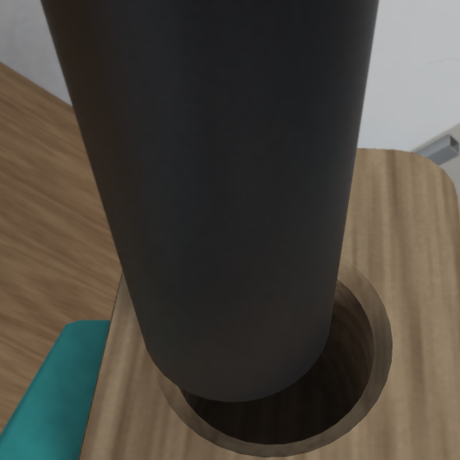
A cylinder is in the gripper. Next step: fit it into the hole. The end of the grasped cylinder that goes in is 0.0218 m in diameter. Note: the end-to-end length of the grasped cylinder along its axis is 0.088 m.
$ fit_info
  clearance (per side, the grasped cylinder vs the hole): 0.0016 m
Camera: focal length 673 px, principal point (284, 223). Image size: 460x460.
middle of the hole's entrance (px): (272, 336)
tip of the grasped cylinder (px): (236, 312)
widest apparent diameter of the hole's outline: 206 px
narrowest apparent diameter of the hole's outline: 188 px
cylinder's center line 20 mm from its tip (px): (228, 202)
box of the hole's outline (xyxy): [169, 250, 375, 438]
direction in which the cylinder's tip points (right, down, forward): [-0.02, 0.61, 0.79]
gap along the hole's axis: 0.0053 m
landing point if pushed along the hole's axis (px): (239, 332)

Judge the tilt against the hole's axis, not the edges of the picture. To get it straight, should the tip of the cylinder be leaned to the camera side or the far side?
Lean it 2° to the far side.

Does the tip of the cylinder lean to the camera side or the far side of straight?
It leans to the camera side, by 2°.

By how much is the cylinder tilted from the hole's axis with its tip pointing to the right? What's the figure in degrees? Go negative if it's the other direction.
-1

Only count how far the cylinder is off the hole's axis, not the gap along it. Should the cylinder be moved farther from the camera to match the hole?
No

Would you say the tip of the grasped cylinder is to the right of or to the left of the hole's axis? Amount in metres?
left, 0.0040 m
